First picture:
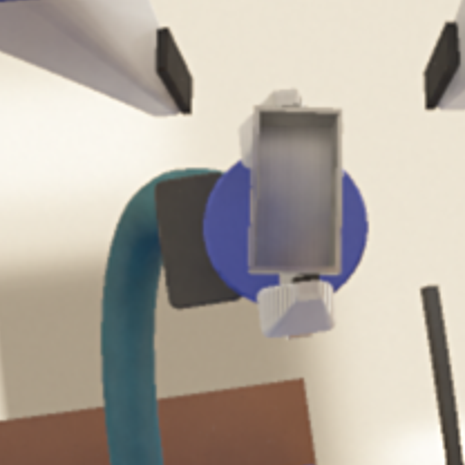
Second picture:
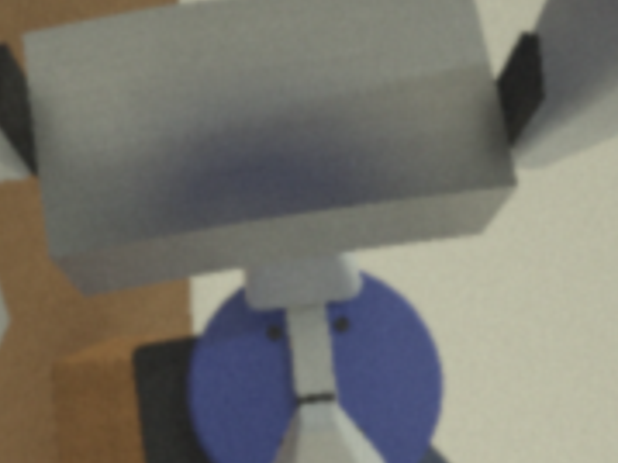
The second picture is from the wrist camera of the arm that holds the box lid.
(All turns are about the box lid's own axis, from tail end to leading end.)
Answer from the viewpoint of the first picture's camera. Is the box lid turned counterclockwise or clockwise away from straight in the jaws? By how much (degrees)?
8 degrees clockwise

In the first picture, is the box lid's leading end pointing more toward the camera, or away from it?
toward
